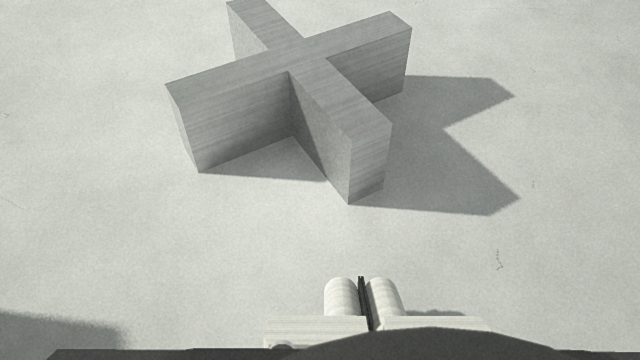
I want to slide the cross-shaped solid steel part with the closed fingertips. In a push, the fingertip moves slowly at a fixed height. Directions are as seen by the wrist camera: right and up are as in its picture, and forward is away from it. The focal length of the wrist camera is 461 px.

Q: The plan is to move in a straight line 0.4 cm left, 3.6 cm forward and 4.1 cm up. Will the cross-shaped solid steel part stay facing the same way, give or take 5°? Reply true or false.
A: false

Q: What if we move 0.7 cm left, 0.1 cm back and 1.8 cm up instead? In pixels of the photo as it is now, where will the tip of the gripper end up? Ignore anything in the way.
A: [333, 228]
